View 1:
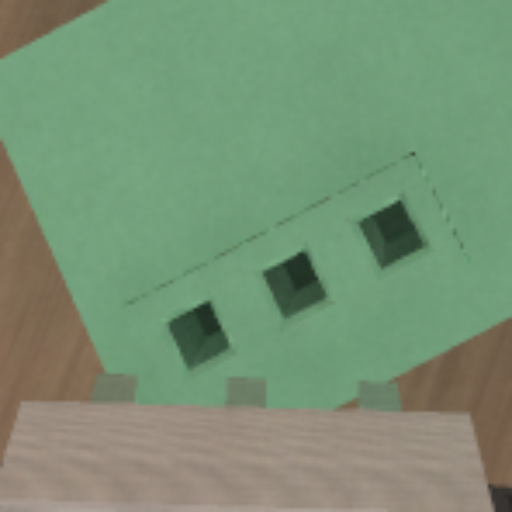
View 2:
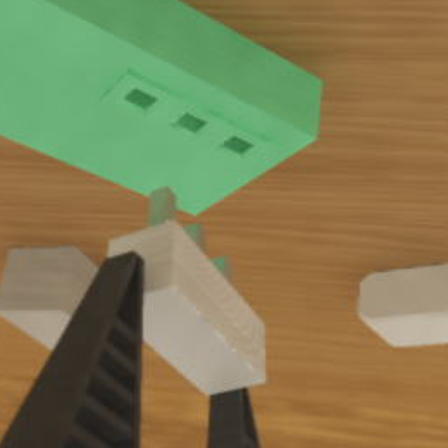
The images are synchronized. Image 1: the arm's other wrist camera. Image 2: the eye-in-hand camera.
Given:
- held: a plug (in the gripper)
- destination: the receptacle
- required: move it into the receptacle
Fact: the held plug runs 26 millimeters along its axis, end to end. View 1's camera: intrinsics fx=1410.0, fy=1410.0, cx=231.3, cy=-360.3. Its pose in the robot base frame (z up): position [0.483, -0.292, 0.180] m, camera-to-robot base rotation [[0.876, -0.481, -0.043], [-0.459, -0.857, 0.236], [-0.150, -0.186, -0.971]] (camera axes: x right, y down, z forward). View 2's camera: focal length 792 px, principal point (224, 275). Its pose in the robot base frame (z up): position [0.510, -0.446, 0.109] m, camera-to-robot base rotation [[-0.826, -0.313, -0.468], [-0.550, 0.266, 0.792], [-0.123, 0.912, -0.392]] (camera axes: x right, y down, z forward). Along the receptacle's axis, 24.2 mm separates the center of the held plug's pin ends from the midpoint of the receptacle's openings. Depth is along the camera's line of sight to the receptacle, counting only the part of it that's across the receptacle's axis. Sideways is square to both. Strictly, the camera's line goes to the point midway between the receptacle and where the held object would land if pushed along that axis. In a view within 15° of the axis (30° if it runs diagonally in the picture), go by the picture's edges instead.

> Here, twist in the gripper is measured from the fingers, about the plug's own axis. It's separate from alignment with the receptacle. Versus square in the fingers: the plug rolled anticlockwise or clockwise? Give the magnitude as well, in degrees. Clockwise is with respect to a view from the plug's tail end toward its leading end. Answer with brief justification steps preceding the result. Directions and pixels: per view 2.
Across its leading end, its midline runs from (186, 232) to (202, 227)
Square in the fingers, that would run from (185, 232) to (202, 227)
So it's rolled about 1° anticlockwise
Answer: Anticlockwise, 1°
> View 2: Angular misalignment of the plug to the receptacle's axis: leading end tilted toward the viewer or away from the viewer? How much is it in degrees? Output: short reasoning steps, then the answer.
If it were straight, the plug would be seen about 64° from end-on
It's seen about 52° from end-on
Its tail end leans 64 - 52 = 12° toward the viewer, so its leading end points away from the viewer
Answer: Away, 12°
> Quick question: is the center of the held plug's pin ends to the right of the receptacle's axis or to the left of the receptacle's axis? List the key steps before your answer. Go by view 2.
Leading end at (194, 230), receptacle at (190, 125)
Gap along the axis ≈ 24.2 mm
Pushed straight in, it lands at (210, 127)
Its miss has a component of 19.5 px to the right
Scale that way ≈ 4.79 px/mm
Offset = 19.5 / 4.79 = 4.1 mm
Answer: Right
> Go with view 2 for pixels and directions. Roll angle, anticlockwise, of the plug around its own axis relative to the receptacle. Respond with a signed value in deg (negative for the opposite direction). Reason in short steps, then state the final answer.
Across its leading end, its midline runs from (186, 232) to (202, 227)
Matched to the receptacle, that would run from (189, 234) to (199, 225)
So it's rolled about 30° clockwise
Answer: -30
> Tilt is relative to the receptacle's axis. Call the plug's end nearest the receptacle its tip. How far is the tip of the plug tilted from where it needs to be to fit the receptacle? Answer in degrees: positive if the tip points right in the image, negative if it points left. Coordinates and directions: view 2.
-6°
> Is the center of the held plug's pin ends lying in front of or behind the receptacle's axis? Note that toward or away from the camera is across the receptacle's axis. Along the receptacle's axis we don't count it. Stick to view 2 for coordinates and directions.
In front
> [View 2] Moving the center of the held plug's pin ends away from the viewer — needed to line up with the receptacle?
Yes
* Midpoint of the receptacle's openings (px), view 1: (293, 286)
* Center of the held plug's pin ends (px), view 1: (246, 397)
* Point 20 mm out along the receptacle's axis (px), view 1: (271, 341)
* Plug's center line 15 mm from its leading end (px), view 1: (243, 499)
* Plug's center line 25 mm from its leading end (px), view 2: (191, 340)
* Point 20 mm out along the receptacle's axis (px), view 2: (176, 209)
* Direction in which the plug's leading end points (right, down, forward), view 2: [0.00, -0.82, 0.57]
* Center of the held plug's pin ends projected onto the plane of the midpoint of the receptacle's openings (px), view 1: (277, 322)
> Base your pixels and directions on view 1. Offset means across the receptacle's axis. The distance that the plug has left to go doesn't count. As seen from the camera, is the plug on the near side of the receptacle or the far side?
far
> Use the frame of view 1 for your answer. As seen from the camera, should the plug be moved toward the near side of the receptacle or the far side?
near
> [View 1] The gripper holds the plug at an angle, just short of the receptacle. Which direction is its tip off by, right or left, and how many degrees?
Left, 11 degrees
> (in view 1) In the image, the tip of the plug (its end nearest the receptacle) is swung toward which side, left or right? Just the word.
left
